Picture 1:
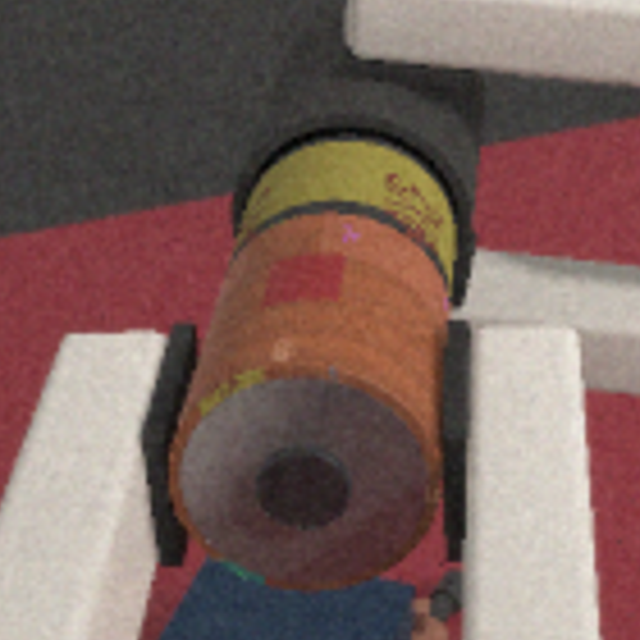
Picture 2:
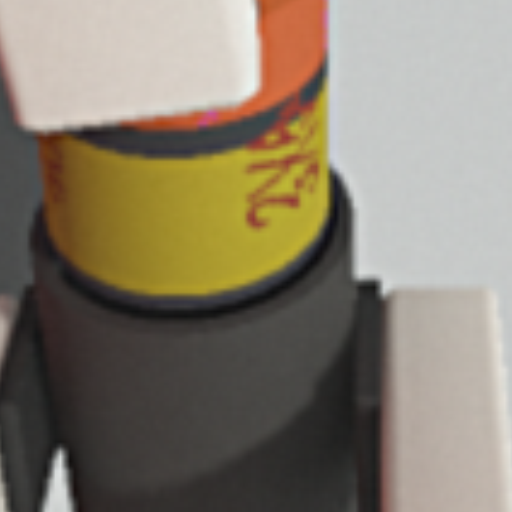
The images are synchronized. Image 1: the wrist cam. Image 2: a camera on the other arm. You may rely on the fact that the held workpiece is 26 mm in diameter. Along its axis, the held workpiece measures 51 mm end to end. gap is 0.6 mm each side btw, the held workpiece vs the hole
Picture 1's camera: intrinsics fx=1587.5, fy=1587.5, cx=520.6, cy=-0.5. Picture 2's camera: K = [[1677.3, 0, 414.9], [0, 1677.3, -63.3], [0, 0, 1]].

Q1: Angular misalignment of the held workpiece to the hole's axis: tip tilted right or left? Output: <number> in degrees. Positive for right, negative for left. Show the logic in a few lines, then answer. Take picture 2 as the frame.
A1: Tip at (189, 211)
10 mm back along its center line: (185, 127)
If it were straight, that would be at (181, 125)
The difference has a component of 3.1 px right
At about 11.2 px/mm, that's 3.1 / 11.2 = 0.3 mm
Its tail end leans asin(0.3 / 10) = 2° that way, so its tip points left
So: -2
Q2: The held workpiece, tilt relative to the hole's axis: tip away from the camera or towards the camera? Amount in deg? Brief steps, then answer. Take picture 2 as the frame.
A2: If it were straight, the held workpiece would be seen about 51° from end-on
It's seen about 49° from end-on
Its tail end leans 51 - 49 = 2° towards the camera, so its tip points away from the camera
So: 2° away
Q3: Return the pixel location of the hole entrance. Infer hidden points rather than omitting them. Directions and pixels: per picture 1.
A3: (351, 222)
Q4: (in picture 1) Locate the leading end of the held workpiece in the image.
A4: (350, 228)
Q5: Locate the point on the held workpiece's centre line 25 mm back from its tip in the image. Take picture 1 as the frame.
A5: (330, 339)
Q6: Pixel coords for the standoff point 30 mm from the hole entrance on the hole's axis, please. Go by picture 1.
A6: (318, 364)
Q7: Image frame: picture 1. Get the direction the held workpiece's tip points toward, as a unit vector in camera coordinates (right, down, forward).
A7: [-0.01, -0.35, 0.94]
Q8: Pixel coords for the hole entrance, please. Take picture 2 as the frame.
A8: (193, 220)
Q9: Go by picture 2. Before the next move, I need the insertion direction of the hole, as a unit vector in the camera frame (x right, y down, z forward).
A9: [0.00, 0.86, 0.51]
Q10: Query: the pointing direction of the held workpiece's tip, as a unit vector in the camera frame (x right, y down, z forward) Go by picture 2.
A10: [-0.03, 0.84, 0.53]
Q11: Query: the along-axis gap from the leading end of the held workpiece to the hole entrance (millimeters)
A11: 1.0
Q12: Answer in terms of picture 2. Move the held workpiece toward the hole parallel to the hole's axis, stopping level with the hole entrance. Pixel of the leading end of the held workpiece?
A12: (190, 220)
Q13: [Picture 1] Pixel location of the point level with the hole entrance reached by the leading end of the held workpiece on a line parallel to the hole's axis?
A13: (351, 224)
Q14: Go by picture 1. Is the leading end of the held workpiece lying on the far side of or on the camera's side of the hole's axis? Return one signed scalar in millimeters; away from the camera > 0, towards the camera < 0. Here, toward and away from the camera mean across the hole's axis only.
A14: 0.3
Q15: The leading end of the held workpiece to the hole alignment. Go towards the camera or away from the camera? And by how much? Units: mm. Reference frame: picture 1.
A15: 0.3 mm towards
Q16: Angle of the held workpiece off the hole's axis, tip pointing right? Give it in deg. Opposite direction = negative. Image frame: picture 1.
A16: -2
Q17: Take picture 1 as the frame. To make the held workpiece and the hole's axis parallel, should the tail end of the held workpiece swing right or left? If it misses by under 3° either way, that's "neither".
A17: neither
